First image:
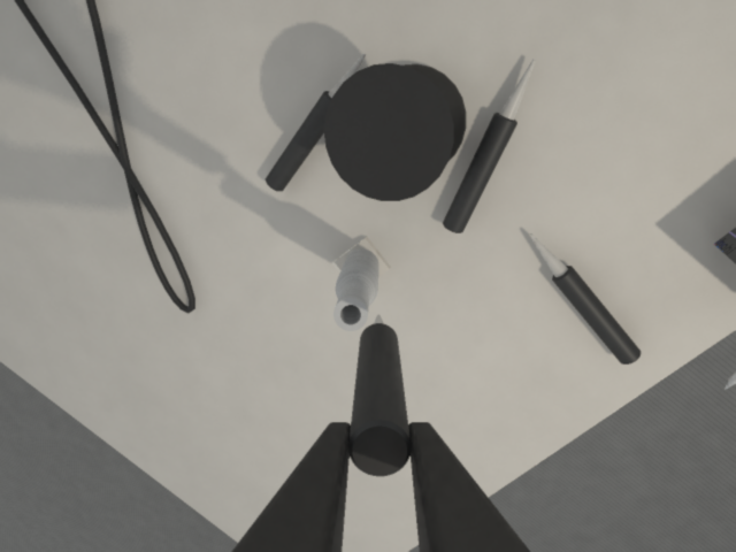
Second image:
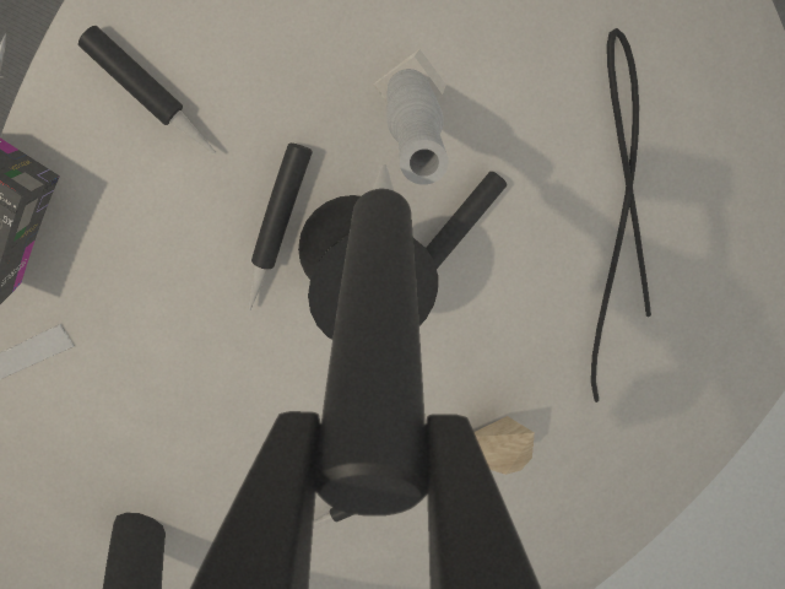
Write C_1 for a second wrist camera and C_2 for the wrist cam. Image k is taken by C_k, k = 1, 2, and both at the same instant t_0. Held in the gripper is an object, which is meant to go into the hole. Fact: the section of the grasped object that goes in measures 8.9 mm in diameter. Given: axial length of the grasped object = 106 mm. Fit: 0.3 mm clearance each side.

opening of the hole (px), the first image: [350, 314]
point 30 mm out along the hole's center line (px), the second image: [432, 203]
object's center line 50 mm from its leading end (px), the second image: [380, 252]
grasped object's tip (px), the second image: [384, 166]

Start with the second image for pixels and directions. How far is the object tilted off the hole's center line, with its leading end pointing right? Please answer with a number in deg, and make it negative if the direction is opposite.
+1

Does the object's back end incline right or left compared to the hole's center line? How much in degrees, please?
left, 1°
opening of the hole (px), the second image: [424, 162]
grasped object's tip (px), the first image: [378, 316]
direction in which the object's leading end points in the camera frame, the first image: [0.02, -0.21, 0.98]
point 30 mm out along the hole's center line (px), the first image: [345, 336]
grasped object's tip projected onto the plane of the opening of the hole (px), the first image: [378, 314]
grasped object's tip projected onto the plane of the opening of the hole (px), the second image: [384, 162]
